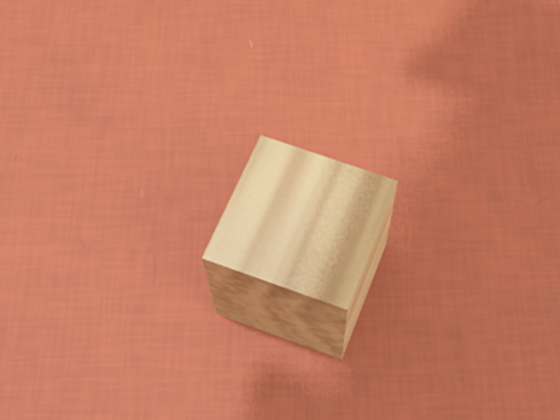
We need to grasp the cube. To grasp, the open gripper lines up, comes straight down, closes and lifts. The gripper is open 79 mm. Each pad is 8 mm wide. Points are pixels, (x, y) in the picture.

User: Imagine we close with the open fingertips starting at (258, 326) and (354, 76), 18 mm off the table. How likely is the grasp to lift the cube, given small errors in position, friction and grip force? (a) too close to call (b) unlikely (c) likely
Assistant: c
